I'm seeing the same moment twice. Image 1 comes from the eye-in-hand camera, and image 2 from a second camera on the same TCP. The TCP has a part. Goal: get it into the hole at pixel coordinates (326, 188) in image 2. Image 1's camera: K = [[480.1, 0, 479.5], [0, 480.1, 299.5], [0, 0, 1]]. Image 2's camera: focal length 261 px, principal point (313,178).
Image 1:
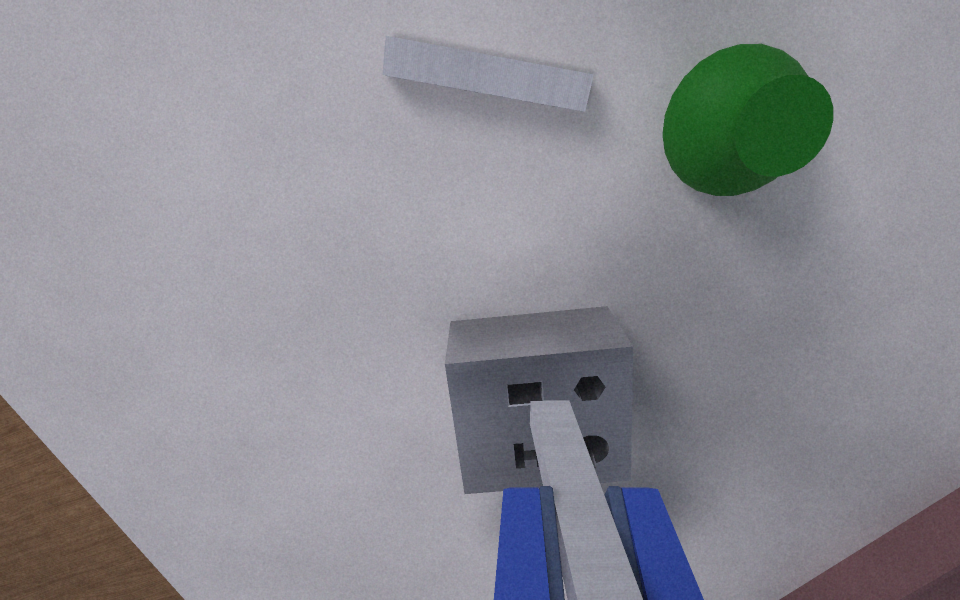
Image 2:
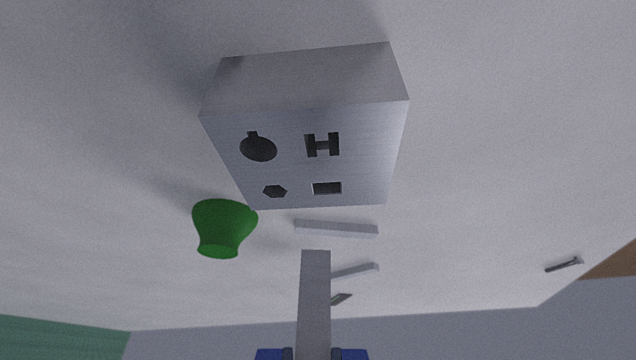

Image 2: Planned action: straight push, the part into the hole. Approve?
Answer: No. Roll the part 6° anticlockwise, as seen from its tail end. Move the part 3.9 mm to the right and 7.6 mm nearer to the camera. Then push it straight in.
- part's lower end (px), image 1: (549,411)
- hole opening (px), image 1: (525,394)
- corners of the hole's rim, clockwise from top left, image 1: (507,385), (541,382), (542,402), (509,405)
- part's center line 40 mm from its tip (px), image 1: (592,561)
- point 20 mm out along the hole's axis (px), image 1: (532,441)
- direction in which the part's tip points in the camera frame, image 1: [-0.03, -0.36, 0.93]
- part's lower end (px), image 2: (315,253)
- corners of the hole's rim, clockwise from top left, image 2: (312,184), (340,182), (340,193), (314,194)
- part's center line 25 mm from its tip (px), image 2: (313,348)
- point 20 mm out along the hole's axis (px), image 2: (328,246)
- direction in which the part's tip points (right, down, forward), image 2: [0.03, -0.81, 0.58]
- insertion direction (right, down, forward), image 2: [0.00, -0.80, 0.60]
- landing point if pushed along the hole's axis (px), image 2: (315,201)
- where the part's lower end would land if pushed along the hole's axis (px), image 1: (539,369)
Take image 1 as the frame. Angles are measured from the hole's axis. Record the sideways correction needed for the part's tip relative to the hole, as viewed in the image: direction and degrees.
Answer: Right, 2°
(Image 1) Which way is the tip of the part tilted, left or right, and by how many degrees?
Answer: Left, 2 degrees
